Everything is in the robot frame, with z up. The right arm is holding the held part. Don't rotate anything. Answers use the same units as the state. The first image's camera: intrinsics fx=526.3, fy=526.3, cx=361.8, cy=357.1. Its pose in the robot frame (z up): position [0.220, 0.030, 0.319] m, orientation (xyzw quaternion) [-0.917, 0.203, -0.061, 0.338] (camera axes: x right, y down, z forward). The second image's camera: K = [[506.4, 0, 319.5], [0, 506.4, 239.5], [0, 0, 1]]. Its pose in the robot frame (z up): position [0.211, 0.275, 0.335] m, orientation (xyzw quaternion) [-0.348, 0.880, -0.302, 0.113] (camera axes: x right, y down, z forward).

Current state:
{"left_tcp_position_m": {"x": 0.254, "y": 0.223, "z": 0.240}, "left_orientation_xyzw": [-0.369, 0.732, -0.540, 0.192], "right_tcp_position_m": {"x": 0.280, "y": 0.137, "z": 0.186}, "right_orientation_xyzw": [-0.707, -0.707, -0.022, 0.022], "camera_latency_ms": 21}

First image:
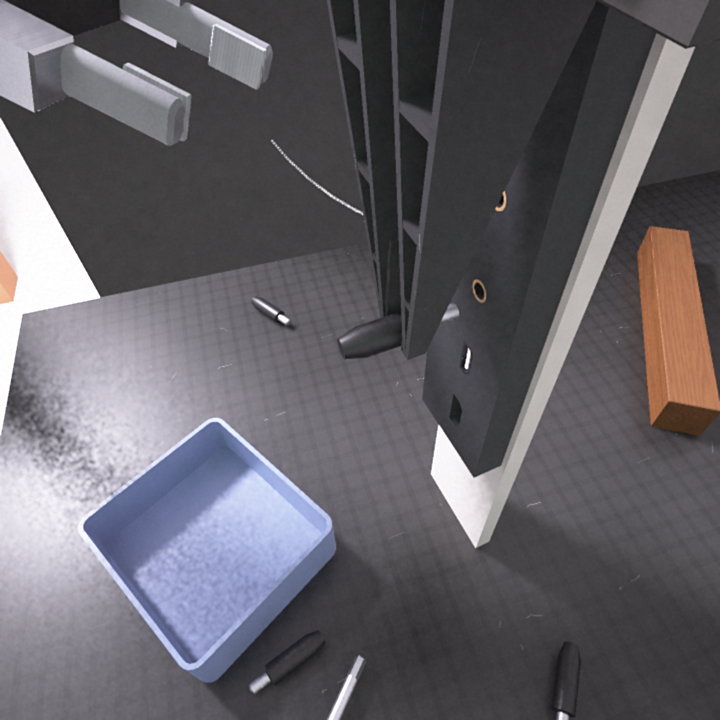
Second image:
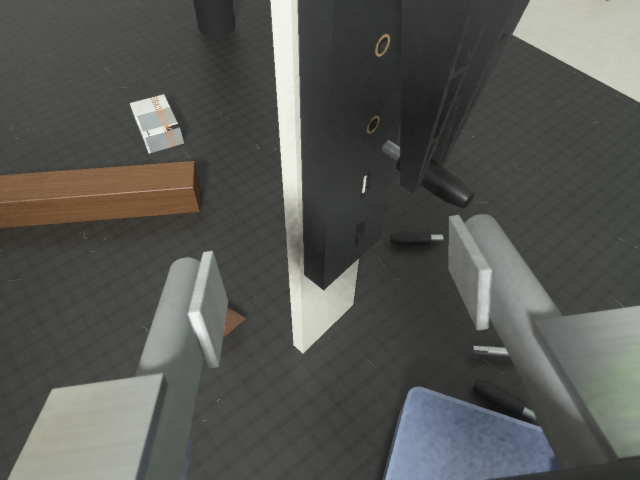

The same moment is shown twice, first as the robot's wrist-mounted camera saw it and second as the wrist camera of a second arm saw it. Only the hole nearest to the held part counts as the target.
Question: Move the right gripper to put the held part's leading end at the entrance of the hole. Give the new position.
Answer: {"x": 0.287, "y": 0.136, "z": 0.192}
